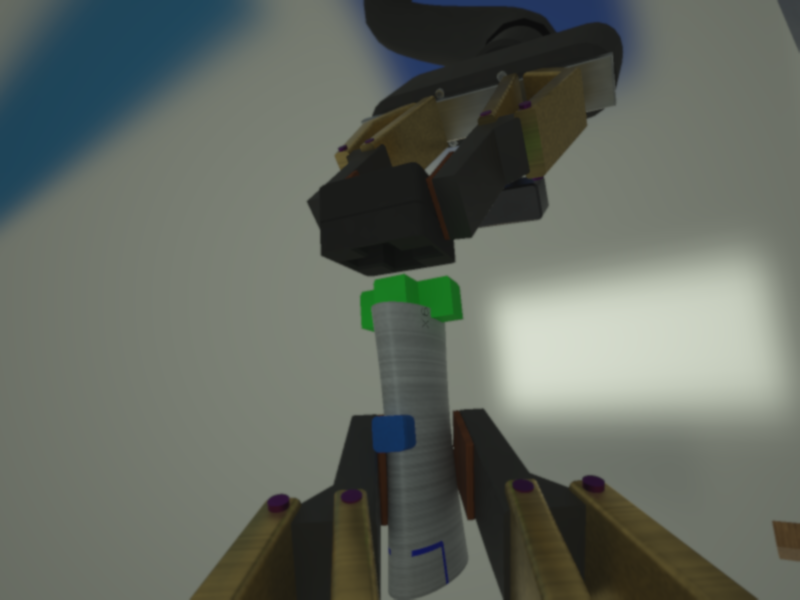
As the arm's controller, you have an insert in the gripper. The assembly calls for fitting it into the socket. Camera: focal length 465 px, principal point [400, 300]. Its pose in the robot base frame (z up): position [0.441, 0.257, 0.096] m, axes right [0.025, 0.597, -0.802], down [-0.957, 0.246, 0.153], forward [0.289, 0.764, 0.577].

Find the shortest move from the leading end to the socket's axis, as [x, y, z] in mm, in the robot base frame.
[0.3, 3.0, 8.8]

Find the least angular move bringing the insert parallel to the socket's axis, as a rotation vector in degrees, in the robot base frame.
[0, 2, -1]

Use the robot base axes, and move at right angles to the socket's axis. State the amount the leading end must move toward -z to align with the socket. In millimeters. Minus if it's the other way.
-8.8

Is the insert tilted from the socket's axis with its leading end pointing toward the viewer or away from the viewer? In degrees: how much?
away, 2 degrees

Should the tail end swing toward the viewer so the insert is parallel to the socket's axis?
no

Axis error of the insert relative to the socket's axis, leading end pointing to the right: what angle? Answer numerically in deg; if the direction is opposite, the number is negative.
-1

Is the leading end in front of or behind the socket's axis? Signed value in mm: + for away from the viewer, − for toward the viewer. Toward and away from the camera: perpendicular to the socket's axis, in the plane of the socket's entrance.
-7.5

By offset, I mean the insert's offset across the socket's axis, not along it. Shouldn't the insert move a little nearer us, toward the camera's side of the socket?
No

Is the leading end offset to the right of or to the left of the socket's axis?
right

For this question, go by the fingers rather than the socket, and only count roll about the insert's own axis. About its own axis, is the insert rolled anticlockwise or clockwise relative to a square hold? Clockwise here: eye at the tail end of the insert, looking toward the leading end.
anticlockwise

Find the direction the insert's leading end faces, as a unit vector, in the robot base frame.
[0.99, -0.10, 0.05]

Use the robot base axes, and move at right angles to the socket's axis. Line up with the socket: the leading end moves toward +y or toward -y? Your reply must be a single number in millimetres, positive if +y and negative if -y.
+3.0
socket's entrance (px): [391, 258]
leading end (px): [409, 287]
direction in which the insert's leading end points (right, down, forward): [-0.07, -0.97, 0.24]
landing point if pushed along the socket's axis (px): [406, 251]
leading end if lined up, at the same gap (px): [393, 292]
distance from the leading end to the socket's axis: 9.3 mm
